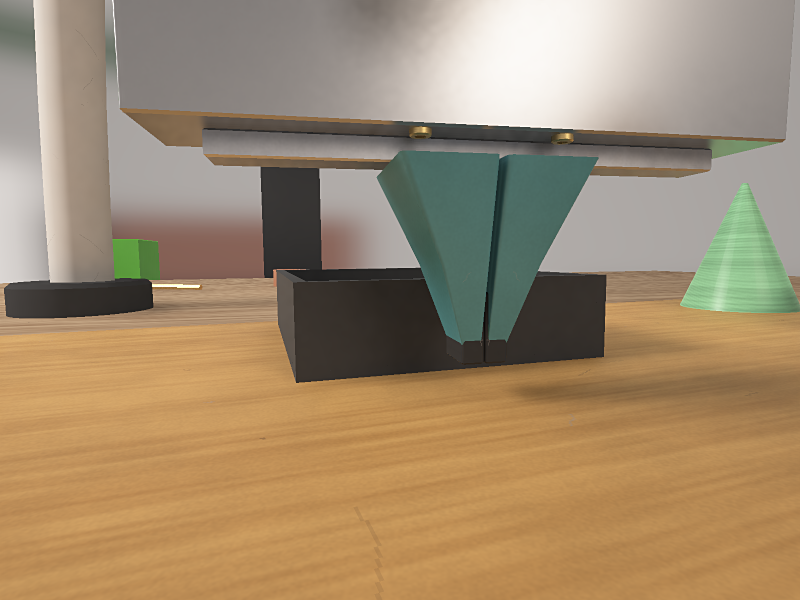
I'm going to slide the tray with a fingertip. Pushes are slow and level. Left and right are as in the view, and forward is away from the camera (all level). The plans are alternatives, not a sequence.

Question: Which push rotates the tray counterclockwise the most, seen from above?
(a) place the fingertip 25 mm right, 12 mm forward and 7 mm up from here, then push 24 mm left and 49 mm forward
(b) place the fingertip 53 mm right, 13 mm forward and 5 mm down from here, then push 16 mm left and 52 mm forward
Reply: (b)

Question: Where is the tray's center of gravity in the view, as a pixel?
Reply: (406, 316)

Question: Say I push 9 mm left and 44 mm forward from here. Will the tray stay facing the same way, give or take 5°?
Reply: Yes.

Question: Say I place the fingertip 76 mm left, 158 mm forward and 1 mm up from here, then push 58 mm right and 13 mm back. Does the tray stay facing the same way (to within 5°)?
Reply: No

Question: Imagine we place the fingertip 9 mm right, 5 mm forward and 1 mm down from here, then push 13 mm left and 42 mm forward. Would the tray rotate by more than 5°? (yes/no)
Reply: no
